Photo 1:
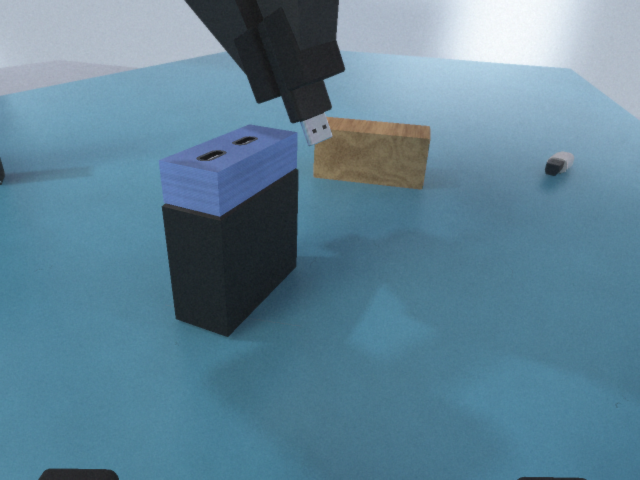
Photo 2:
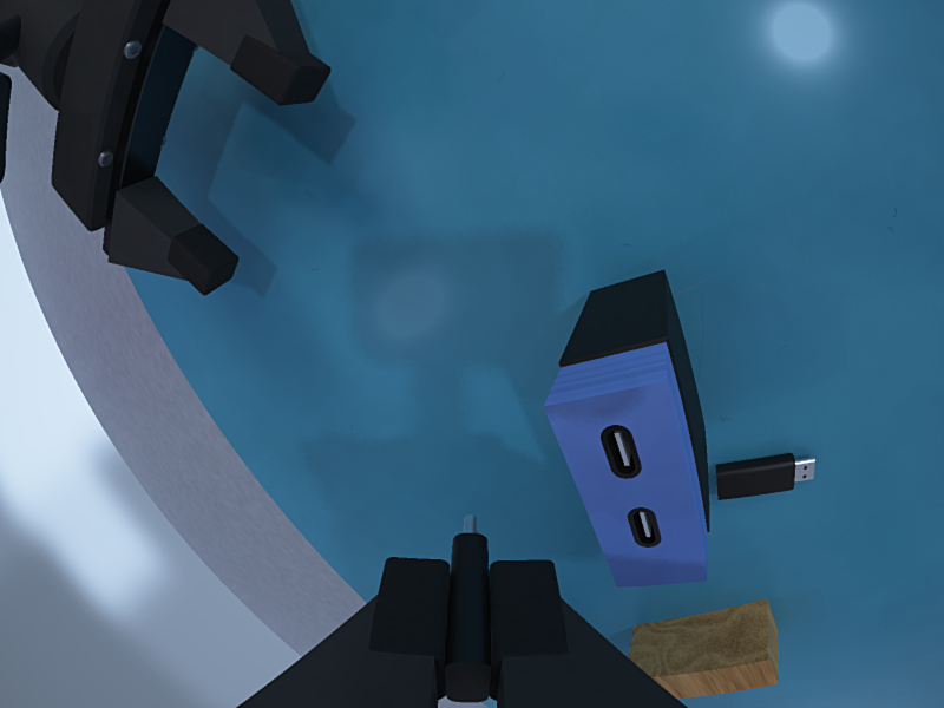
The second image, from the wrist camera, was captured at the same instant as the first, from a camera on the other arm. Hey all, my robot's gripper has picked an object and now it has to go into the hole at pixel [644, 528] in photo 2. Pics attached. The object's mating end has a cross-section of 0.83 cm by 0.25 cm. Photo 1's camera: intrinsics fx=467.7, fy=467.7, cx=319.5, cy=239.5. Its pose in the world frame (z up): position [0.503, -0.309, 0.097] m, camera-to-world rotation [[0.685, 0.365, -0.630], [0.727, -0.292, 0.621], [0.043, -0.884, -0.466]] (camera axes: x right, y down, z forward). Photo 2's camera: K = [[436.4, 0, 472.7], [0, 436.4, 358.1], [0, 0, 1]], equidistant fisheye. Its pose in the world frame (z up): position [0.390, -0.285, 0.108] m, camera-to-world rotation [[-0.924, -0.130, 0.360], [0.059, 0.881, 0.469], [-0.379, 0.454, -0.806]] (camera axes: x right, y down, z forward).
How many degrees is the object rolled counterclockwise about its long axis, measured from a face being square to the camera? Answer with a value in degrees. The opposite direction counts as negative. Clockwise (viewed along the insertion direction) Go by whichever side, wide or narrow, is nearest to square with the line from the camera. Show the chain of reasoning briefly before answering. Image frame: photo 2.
Across its tip, its midline runs from (463, 530) to (477, 530)
Square to the camera, that would run from (463, 530) to (477, 530)
So it's rolled about 0°
Answer: 0
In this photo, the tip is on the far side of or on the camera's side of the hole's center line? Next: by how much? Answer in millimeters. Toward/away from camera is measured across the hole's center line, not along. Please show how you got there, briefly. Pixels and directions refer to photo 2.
Photo 2: tip at (470, 530), hole at (644, 528)
Photo 1: tip at (320, 141), hole at (245, 140)
Let g be the gap along the axis, d the offset away from photo 2's camera, and s the offset to the right in photo 2
s ≈ -30.2 mm
In photo 2 it looks 4.7 mm out along the axis: 0.75 g + 0.64 d + 0.16 s = 4.7
In photo 1 it looks 20.3 mm across the axis (right is positive): 0.89 d - 0.45 s = 20.3
Solving: g = 6.3 mm, d = 7.5 mm
Answer: 7.5 mm to the far side
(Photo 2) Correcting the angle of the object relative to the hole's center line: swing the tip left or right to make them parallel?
right
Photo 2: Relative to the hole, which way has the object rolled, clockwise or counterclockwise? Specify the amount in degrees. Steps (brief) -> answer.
Across its tip, its midline runs from (463, 530) to (477, 530)
Matched to the hole, that would run from (464, 532) to (476, 528)
So it's rolled about 25° clockwise
Answer: 25 degrees clockwise
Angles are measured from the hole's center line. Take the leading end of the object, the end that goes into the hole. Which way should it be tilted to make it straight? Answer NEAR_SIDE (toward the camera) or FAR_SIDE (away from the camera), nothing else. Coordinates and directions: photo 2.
NEAR_SIDE
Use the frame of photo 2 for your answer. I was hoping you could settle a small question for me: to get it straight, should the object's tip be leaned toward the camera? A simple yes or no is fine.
Yes
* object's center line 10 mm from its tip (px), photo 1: (308, 105)
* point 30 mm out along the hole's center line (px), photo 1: (241, 37)
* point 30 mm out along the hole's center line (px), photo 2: (614, 684)
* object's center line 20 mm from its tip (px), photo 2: (468, 615)
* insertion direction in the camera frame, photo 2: [0.38, -0.45, 0.81]
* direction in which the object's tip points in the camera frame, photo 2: [0.01, -0.33, 0.94]
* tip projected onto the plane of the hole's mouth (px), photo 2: (483, 506)
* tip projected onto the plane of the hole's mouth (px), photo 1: (319, 164)
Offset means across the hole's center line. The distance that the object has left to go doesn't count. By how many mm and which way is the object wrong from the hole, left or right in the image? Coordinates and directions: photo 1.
22.0 mm right
